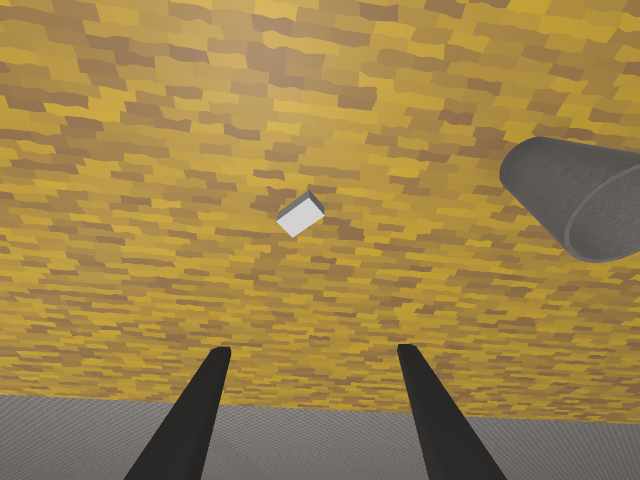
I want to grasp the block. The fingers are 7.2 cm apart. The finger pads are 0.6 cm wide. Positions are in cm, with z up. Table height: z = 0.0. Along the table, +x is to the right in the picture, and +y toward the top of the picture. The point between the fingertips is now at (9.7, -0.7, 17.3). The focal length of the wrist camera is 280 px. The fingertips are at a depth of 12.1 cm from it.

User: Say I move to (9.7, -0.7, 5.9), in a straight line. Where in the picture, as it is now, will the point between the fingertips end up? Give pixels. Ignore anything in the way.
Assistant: (314, 219)

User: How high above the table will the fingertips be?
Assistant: 5.9 cm

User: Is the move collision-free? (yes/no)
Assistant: yes

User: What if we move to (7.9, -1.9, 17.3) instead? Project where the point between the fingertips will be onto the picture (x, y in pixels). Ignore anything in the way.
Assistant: (275, 366)

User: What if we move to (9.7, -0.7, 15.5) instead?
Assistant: (314, 316)

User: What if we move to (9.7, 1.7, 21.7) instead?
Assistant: (313, 443)

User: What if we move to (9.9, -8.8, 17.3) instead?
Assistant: (319, 433)
